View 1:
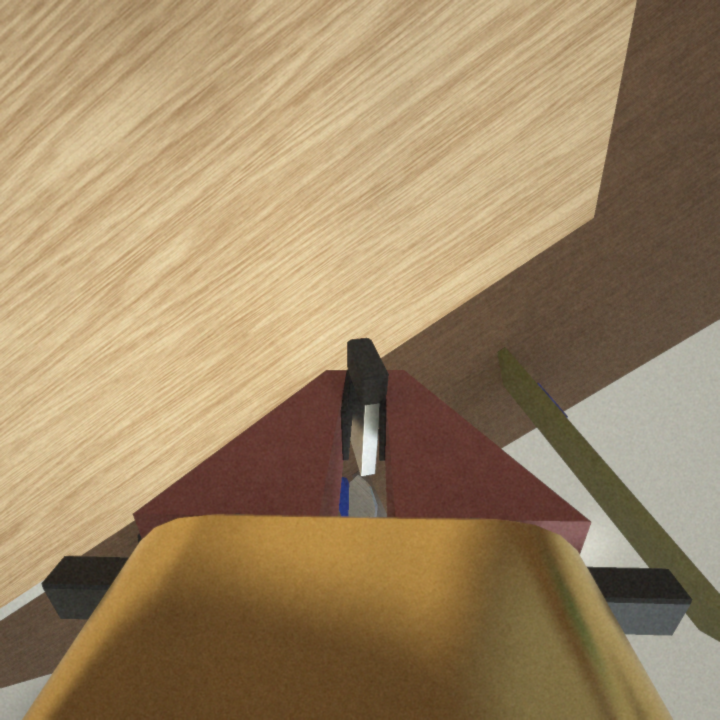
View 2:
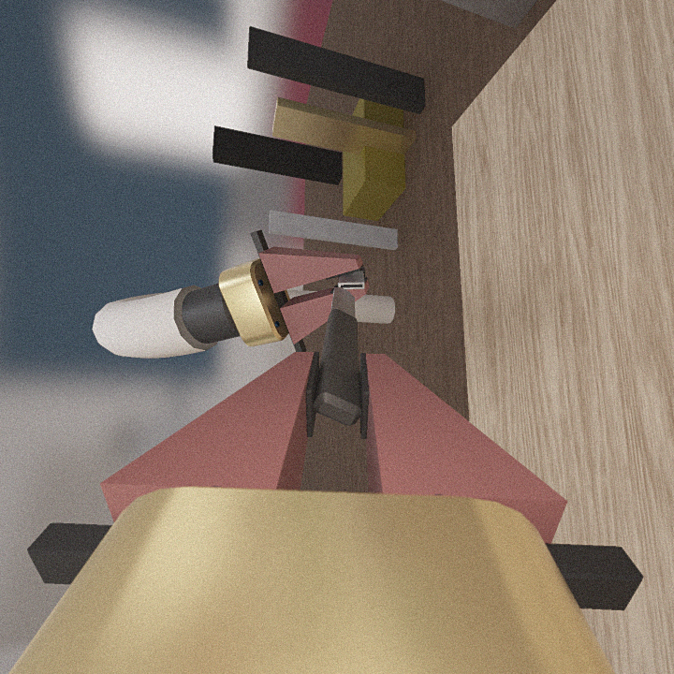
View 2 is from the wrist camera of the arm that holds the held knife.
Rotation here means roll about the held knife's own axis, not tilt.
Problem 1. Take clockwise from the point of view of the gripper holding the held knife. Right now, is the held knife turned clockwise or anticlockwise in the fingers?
Clockwise
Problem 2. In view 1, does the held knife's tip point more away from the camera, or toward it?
Toward
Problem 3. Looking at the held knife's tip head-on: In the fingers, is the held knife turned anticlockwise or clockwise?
Anticlockwise
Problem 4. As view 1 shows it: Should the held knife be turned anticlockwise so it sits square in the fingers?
No
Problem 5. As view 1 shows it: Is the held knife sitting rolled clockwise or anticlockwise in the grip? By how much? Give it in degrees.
Anticlockwise, 26°
